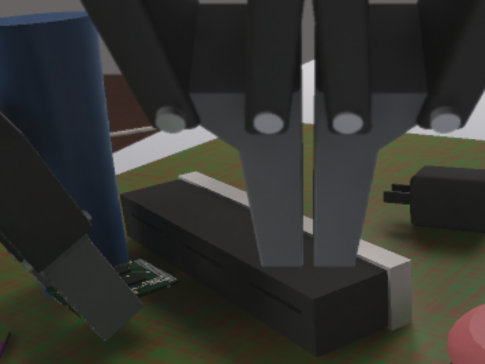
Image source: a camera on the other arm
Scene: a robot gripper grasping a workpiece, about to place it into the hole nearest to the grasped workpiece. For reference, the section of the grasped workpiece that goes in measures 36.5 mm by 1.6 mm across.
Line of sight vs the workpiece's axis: 67°
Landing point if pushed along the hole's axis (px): [202, 256]
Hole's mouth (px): [201, 255]
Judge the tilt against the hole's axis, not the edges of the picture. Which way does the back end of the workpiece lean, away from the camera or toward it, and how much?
Toward the camera, 2 degrees.
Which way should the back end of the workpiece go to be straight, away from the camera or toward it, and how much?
Away from the camera, 2 degrees.
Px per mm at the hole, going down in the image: 2.2
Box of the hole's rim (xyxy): [182, 242, 222, 269]
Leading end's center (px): [159, 270]
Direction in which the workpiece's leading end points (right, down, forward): [0.78, -0.30, 0.55]
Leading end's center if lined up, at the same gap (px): [158, 269]
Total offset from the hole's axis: 1.0 mm
